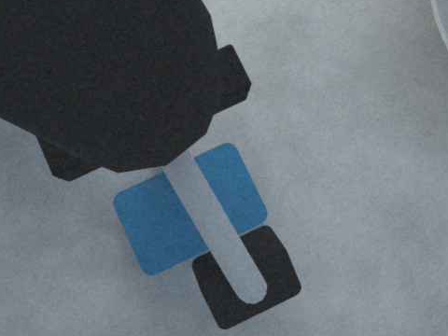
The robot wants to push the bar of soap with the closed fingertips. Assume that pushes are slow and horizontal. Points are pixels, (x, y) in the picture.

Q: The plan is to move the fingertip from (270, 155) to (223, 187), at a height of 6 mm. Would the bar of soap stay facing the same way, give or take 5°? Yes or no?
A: Yes
